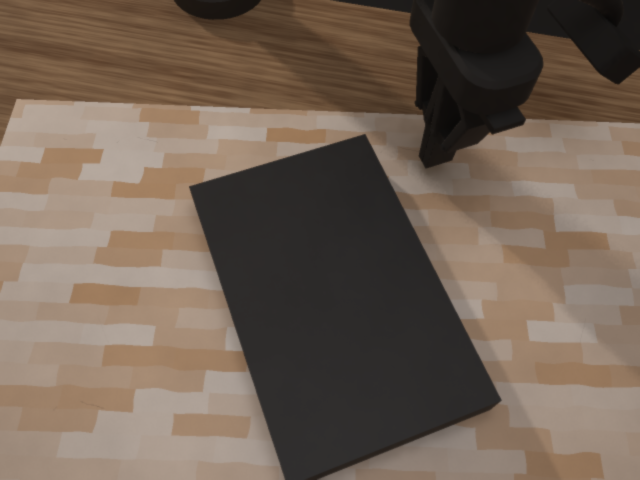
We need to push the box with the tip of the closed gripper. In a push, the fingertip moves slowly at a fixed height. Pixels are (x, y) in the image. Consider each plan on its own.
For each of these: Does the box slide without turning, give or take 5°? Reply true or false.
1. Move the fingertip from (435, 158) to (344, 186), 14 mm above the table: false
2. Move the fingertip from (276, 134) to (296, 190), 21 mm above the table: true
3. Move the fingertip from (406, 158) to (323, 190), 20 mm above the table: false
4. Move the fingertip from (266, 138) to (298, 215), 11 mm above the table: true
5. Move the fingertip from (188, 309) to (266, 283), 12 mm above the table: false
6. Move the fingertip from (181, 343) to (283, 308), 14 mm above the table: true
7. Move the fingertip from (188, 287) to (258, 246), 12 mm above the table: false
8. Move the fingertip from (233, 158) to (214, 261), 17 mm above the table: false
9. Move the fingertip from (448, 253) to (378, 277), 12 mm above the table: true
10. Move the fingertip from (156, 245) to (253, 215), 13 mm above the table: false
